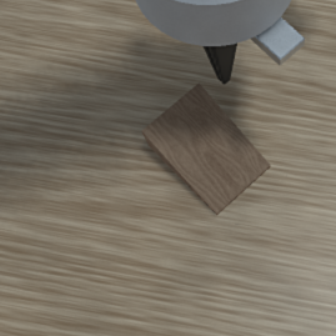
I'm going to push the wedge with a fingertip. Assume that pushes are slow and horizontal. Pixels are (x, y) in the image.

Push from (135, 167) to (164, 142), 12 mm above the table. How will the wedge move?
It slides, and turns clockwise by about 10° (seen from above).
